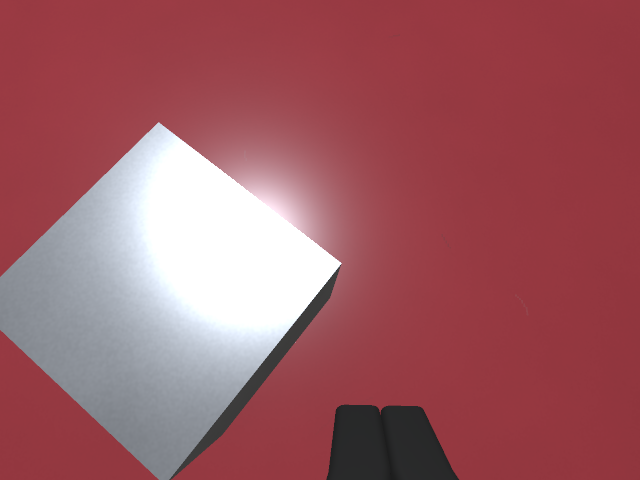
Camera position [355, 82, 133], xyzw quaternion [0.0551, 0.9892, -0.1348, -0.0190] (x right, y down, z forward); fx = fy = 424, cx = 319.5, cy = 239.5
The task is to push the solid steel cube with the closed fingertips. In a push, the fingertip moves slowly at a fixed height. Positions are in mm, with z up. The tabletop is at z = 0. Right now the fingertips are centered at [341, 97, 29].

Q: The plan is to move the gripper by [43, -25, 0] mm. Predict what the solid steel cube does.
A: It slides, and turns clockwise by about 25° (seen from above).

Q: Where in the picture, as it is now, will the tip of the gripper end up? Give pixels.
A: [186, 332]

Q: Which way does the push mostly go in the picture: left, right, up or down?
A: left
